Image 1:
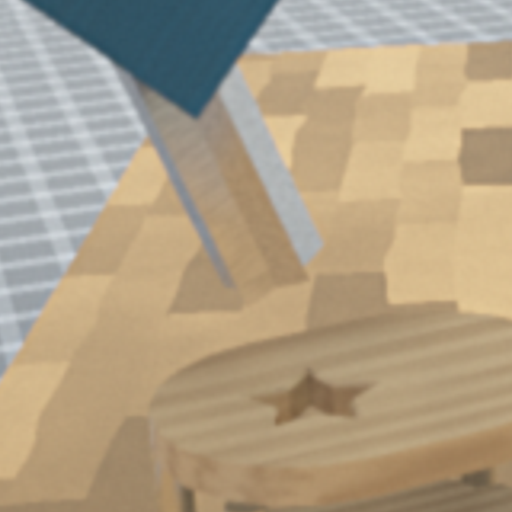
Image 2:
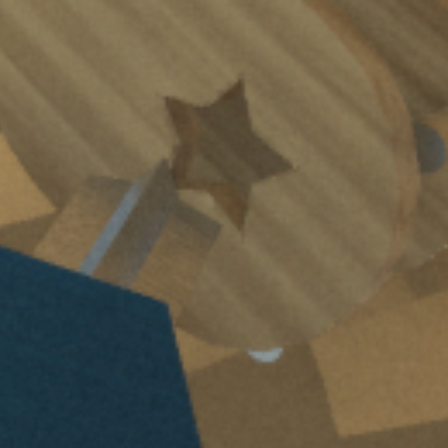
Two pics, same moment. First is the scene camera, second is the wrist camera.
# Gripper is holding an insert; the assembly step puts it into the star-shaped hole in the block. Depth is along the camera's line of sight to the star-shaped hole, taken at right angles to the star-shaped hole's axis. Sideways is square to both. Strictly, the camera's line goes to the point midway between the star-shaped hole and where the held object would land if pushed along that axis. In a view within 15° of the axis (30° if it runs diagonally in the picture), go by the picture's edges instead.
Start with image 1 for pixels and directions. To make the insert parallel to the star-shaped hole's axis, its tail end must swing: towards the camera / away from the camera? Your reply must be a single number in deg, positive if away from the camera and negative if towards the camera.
7
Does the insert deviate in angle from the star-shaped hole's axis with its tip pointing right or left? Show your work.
Tip at [275, 274]
20 mm back along its center line: [205, 131]
If it were straight, that would be at [261, 111]
The difference has a component of 57.6 px left
At about 8.71 px/mm, that's 57.6 / 8.71 = 6.6 mm
Its tail end leans asin(6.6 / 20) = 19° that way, so its tip points right
=> Right
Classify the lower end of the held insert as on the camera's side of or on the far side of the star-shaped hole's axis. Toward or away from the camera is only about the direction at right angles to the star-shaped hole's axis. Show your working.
Image 1: tip at [275, 274], star-shaped hole at [312, 397]
Image 2: tip at [150, 217], star-shaped hole at [216, 153]
Let g be the gap along the axis, d the offset away from image 1's camera, and s the offset to the right in image 1
s ≈ -3.2 mm
In image 1 it looks 14.8 mm out along the axis: 0.92 g + 0.4 d = 14.8
In image 2 it looks 8.0 mm out along the axis: 0.56 g + 0.82 d + 0.09 s = 8.0
Solving: g = 16.6 mm, d = -1.3 mm
=> Camera's side
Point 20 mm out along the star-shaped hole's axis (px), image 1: [300, 242]
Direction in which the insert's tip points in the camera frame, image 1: [0.39, 0.84, 0.39]
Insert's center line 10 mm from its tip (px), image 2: [115, 276]
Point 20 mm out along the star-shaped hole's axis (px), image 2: [103, 199]
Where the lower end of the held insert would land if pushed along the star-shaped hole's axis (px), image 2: [242, 176]
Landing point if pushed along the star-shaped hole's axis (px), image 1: [286, 403]
